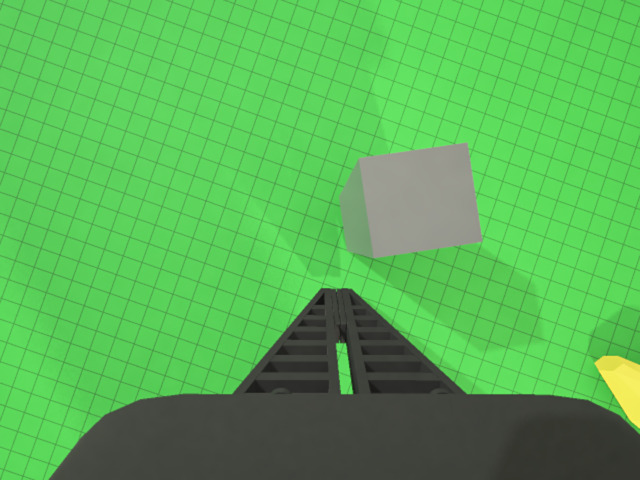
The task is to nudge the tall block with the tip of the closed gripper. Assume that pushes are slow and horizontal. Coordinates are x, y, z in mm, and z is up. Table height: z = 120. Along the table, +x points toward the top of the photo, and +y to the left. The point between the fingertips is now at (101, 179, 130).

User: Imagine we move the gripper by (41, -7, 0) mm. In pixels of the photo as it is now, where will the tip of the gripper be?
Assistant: (350, 211)

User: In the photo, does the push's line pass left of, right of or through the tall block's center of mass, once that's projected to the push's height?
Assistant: Left of it

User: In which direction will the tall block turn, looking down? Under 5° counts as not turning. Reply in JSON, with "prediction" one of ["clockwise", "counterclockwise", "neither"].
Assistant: {"prediction": "clockwise"}
